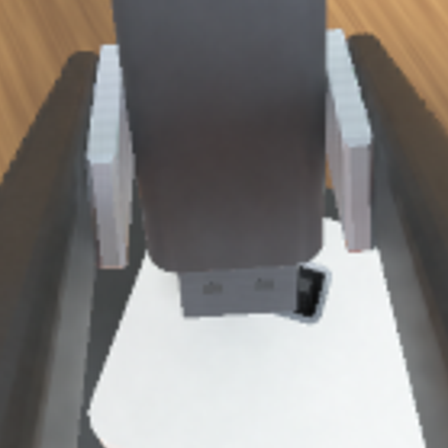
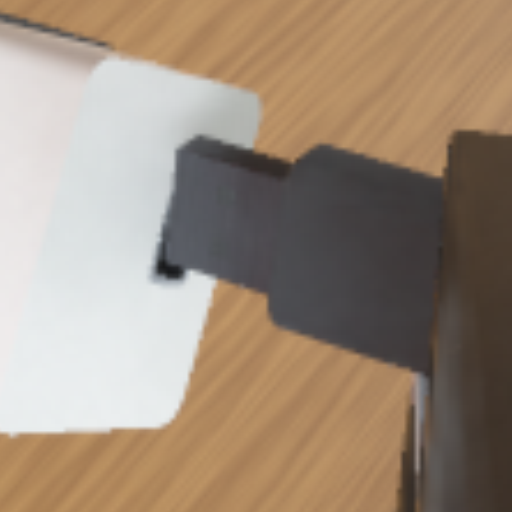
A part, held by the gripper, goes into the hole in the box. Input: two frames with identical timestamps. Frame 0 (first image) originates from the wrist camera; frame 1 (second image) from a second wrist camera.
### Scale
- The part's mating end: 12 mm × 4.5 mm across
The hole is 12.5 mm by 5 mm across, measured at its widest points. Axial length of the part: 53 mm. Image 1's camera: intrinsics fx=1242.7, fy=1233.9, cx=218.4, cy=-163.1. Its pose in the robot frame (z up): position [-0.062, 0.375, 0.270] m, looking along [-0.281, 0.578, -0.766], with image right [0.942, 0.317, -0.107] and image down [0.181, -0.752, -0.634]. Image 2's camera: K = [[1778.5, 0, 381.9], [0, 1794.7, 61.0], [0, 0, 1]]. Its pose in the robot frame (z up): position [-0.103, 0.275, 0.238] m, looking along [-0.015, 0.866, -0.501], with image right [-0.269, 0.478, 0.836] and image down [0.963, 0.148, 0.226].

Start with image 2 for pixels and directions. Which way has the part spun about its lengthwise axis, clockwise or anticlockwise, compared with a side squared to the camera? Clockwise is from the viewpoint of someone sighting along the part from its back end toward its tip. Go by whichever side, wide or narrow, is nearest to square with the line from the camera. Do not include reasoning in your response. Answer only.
Anticlockwise
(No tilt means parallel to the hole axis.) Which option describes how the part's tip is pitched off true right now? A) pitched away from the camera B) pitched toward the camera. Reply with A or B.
B
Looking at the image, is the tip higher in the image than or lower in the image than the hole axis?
Higher
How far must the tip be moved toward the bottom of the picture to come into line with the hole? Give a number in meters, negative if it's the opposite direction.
0.001
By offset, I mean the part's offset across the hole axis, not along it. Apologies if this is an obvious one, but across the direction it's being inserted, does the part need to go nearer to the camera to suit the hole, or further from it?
further
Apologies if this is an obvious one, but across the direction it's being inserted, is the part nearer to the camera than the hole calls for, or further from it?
nearer
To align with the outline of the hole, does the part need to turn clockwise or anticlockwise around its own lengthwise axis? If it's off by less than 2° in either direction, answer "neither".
Clockwise
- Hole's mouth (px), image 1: (263, 279)
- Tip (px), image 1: (239, 296)
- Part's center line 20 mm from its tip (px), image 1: (231, 185)
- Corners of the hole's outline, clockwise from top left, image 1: (215, 241), (326, 273), (313, 319), (200, 285)
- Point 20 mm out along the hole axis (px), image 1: (246, 203)
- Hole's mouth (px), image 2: (185, 215)
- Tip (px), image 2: (181, 197)
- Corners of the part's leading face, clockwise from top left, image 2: (175, 147), (198, 132), (186, 245), (163, 262)
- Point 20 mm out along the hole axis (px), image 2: (355, 274)
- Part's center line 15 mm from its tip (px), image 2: (322, 242)
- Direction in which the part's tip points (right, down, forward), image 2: [-0.91, -0.25, 0.32]
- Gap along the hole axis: 0.001 m
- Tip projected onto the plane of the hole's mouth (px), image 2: (173, 195)
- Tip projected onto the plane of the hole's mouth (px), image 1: (239, 299)
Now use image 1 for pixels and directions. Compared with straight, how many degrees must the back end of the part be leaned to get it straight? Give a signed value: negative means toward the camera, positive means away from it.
-10°
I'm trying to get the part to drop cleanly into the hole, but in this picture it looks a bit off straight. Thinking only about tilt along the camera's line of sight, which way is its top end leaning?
Away from the camera
